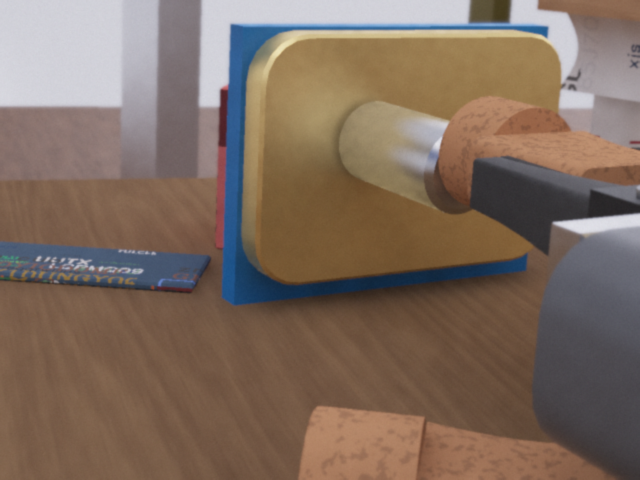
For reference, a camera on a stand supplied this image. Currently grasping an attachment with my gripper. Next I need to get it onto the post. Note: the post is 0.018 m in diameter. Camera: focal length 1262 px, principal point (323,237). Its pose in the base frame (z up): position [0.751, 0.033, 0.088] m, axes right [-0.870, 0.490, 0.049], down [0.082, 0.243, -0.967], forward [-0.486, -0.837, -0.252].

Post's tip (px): (465,172)
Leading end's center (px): (484,151)
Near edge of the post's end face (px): (435,163)
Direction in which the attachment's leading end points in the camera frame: [-0.49, -0.24, 0.84]
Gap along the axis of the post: 0.2 mm
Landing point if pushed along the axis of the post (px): (483,151)
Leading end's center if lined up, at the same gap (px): (465,172)

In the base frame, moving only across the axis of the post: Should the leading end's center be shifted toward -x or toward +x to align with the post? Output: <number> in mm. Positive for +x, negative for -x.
4.1

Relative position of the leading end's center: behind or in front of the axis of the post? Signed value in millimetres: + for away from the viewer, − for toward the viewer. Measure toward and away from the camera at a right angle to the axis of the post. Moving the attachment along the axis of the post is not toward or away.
2.7

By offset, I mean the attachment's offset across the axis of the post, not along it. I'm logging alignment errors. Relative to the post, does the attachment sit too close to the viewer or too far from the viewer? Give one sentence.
It sits too far from the viewer.

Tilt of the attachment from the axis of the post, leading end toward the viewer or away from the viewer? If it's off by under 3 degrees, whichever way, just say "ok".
ok

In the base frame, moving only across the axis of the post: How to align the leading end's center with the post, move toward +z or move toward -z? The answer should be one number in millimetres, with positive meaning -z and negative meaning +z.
4.0

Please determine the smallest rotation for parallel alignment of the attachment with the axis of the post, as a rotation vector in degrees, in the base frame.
[0, 0, 0]

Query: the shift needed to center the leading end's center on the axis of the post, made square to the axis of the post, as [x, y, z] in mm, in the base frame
[4.1, 0.0, -4.0]
